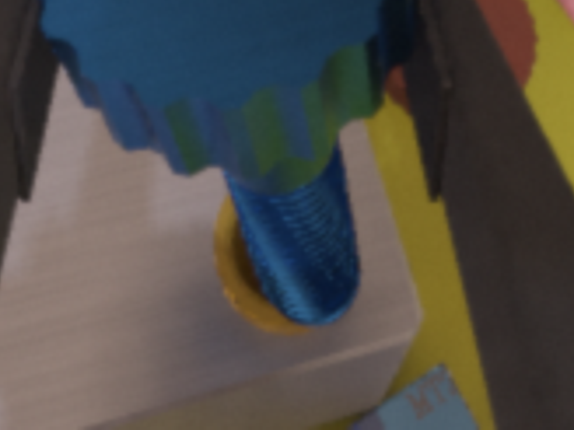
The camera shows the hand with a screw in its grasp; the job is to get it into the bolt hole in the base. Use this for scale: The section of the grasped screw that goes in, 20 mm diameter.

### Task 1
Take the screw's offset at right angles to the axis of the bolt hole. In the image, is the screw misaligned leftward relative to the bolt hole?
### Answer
No

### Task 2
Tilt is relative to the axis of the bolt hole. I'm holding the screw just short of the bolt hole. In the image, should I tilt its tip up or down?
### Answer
Up

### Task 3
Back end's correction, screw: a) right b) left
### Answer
a

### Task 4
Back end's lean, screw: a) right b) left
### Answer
b

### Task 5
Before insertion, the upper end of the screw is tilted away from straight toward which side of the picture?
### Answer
Left

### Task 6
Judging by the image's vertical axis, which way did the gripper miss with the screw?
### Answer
Down
